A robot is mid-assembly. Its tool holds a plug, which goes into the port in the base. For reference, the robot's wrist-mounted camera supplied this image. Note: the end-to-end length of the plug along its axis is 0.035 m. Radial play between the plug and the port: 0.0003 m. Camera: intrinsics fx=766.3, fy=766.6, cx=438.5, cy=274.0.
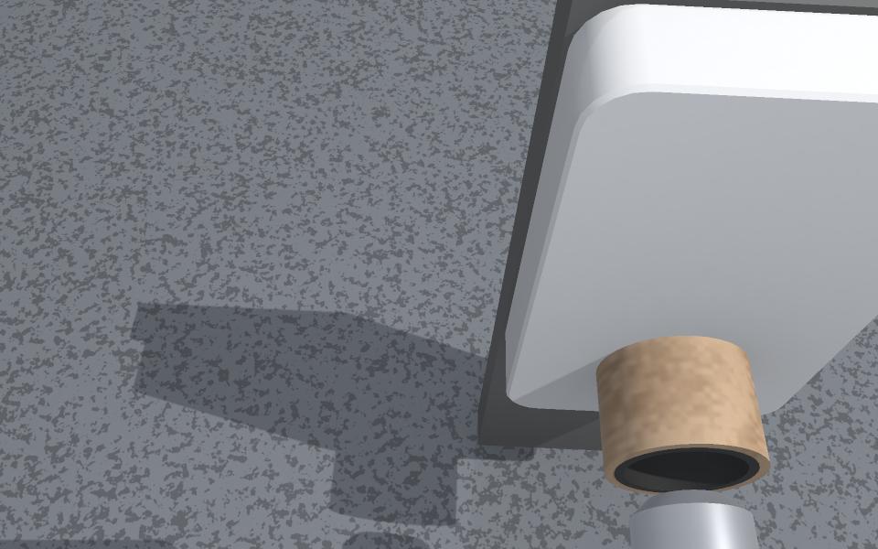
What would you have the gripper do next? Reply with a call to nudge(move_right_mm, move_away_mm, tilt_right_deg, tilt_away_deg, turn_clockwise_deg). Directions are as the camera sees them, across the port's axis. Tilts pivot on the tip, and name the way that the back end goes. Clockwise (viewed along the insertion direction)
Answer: nudge(0.3, 0.0, 0, 0, 0)

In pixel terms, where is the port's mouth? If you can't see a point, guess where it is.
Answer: [685, 471]

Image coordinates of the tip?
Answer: [687, 502]

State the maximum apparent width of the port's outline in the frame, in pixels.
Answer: 125

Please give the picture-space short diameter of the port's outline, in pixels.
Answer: 38

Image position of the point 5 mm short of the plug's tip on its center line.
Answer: [692, 541]

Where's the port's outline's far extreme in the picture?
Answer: [687, 489]

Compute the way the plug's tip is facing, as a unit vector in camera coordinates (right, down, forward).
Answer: [0.04, -0.84, 0.54]

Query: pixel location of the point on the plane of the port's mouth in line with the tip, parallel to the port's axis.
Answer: [683, 472]

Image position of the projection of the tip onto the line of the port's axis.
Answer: [689, 502]

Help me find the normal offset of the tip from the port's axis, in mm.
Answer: 0.3
